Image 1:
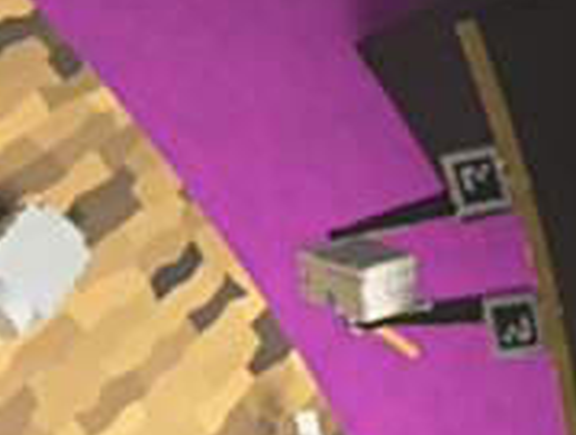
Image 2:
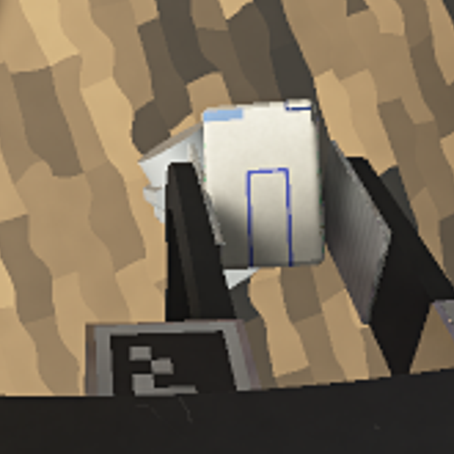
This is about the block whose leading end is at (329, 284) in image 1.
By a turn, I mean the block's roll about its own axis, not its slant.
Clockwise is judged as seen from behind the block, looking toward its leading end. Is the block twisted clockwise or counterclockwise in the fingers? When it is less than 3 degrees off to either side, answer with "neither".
counterclockwise
